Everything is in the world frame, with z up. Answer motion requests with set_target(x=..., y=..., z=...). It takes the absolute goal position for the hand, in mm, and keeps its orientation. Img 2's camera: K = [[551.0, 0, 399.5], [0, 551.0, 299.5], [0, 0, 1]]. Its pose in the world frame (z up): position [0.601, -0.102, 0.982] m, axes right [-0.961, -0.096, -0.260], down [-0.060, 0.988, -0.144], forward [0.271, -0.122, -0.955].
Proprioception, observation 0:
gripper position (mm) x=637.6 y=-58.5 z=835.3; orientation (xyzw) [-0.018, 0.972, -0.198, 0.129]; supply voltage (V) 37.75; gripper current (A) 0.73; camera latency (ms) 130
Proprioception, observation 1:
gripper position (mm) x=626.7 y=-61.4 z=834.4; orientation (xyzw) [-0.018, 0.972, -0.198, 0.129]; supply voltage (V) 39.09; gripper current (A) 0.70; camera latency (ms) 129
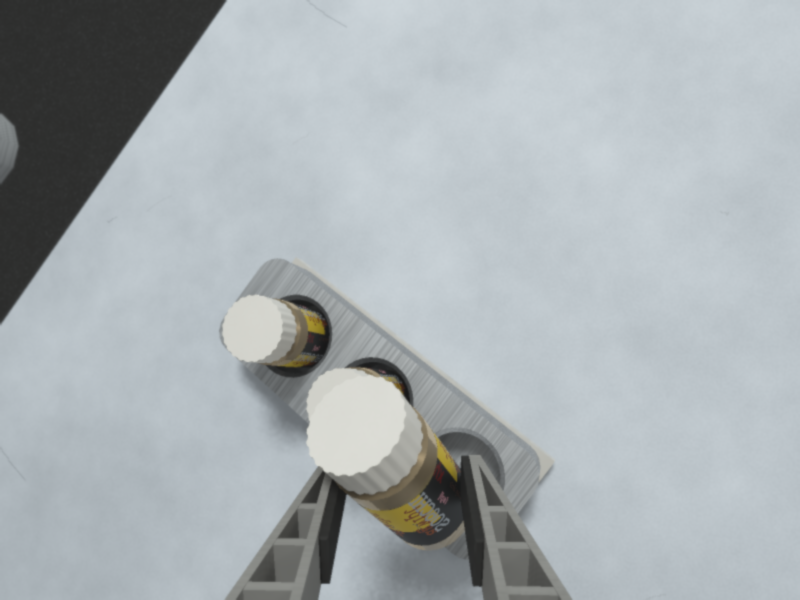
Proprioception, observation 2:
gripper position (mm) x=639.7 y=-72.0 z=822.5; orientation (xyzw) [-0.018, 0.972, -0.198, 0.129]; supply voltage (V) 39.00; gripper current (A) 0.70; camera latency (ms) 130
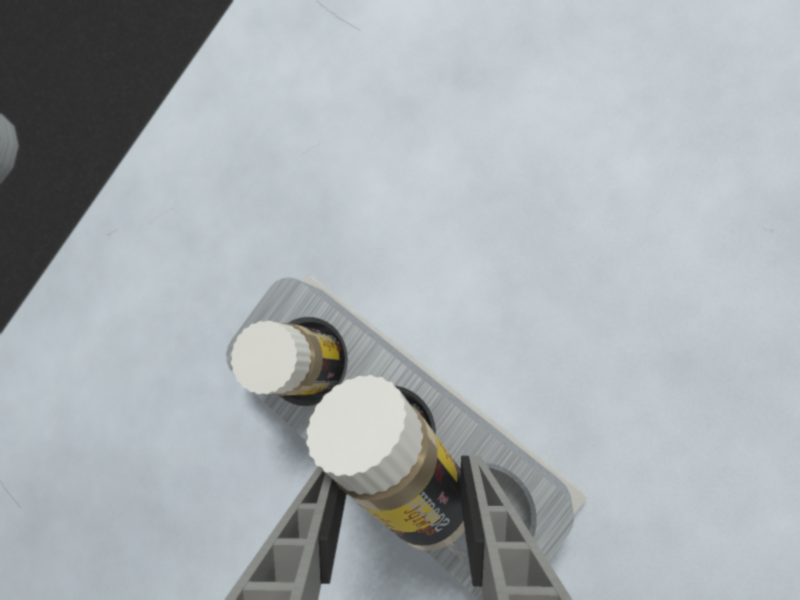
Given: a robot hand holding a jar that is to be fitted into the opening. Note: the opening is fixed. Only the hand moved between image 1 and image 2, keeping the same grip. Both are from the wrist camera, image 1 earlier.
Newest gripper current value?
0.70 A

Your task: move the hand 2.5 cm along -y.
set_target(x=639.7, y=-97.0, z=822.5)

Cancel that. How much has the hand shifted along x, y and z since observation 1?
x=13.0 y=-10.6 z=-11.9
